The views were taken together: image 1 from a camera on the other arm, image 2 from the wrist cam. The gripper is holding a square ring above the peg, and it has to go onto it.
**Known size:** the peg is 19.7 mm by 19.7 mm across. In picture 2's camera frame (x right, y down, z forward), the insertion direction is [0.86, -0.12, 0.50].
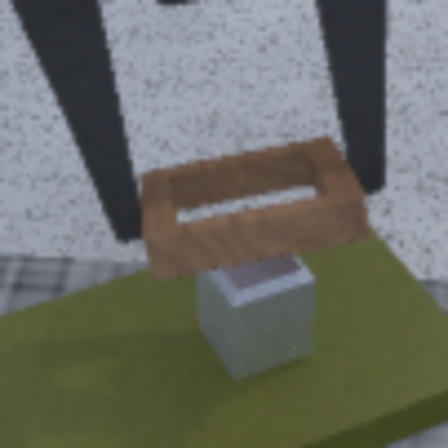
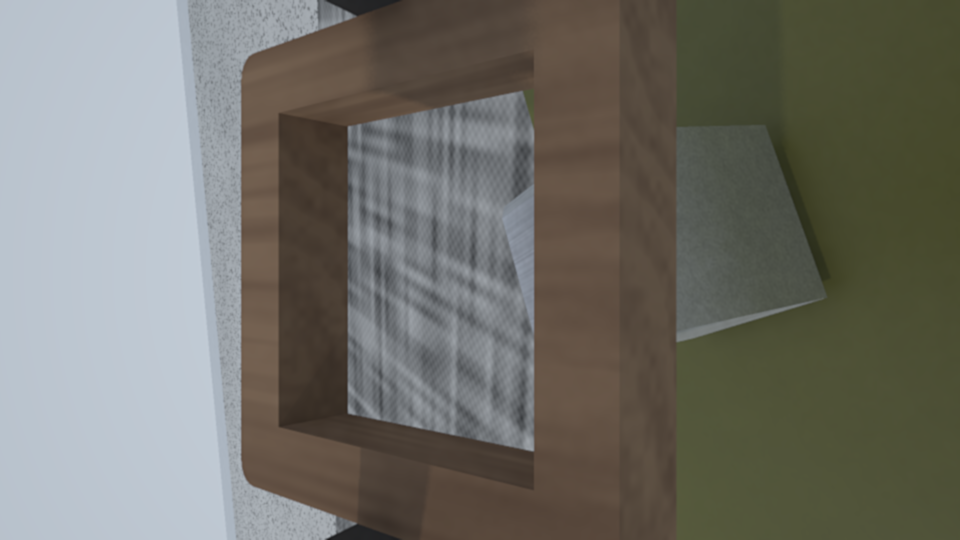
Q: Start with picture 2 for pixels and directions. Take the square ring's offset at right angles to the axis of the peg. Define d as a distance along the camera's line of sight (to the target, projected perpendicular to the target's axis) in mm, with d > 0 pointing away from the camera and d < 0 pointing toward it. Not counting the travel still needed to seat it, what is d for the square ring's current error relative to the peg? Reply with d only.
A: 1
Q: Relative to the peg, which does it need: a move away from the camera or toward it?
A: toward
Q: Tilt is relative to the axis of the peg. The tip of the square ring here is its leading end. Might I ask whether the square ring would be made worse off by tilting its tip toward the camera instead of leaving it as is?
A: No
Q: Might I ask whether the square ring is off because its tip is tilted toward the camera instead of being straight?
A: No
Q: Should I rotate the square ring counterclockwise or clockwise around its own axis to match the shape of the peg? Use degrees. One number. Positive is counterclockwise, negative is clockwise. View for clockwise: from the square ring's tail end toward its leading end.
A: +18
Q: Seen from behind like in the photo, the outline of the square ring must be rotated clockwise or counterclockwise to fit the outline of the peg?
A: counterclockwise
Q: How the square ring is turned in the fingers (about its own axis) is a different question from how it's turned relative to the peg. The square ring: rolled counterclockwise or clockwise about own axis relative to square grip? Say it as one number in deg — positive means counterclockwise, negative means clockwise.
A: 0
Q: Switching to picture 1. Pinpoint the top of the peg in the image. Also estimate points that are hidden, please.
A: [254, 259]
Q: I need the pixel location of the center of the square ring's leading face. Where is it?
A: [251, 222]
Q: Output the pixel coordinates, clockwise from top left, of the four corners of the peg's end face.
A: [206, 248], [270, 228], [302, 270], [237, 291]
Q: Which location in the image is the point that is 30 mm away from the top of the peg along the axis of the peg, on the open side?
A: [253, 148]
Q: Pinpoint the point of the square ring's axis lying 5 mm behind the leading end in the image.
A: [247, 200]
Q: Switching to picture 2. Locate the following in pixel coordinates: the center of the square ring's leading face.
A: [454, 269]
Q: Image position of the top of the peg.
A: [558, 263]
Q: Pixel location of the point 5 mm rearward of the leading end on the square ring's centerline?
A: [416, 269]
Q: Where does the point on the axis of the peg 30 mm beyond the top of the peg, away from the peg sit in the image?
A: [255, 305]
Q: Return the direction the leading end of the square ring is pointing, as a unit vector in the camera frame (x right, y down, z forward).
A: [0.65, 0.00, 0.76]
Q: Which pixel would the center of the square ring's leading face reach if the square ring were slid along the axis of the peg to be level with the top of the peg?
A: [552, 256]
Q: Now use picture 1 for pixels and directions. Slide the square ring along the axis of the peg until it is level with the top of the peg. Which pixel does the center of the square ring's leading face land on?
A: [252, 262]
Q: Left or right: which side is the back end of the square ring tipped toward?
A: Left
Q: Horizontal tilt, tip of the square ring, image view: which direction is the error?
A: Right
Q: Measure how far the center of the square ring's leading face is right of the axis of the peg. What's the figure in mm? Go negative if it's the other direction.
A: -1
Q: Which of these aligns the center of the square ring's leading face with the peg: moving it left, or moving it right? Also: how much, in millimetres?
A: 1 mm right
